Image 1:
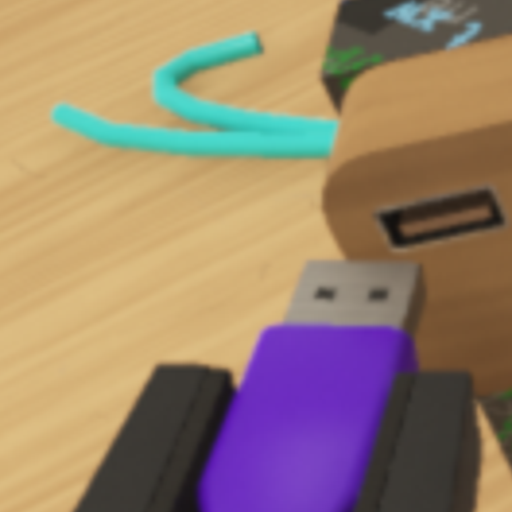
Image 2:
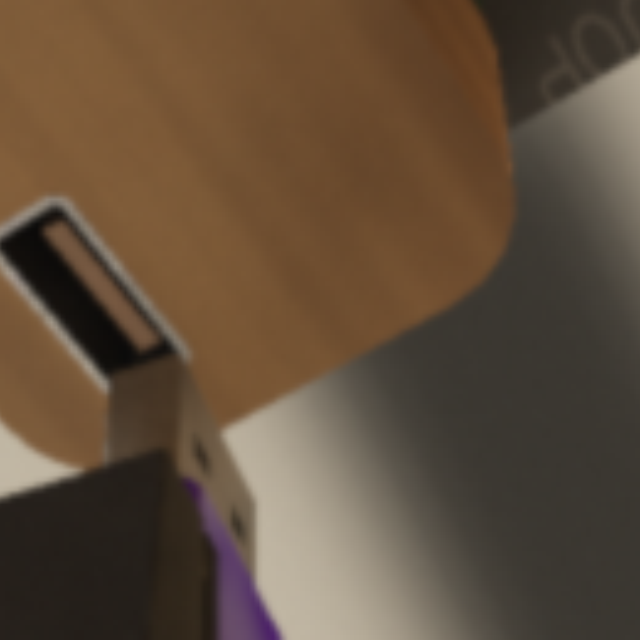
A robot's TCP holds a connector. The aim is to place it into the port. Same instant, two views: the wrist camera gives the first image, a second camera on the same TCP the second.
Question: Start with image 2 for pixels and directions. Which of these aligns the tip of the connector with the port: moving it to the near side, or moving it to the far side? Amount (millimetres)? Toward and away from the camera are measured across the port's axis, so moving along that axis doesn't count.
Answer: near side, 4.9 mm
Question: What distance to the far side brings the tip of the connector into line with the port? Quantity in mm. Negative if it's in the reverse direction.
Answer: -4.9
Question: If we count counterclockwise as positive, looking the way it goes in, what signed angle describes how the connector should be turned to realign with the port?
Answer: 13°
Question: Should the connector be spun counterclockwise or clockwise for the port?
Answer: Counterclockwise
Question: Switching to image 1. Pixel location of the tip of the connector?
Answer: [367, 276]
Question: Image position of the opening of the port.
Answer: [442, 219]
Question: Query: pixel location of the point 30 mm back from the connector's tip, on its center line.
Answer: [298, 482]
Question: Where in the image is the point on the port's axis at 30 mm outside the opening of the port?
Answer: [415, 410]
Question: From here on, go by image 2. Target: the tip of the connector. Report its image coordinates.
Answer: [184, 438]
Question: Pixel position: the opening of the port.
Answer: [89, 301]
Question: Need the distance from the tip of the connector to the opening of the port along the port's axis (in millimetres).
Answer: 5.4 mm
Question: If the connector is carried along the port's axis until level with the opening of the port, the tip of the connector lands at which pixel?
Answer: [190, 388]
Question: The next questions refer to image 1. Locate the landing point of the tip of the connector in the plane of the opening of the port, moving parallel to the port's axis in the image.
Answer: [373, 246]
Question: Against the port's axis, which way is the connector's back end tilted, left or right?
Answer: left
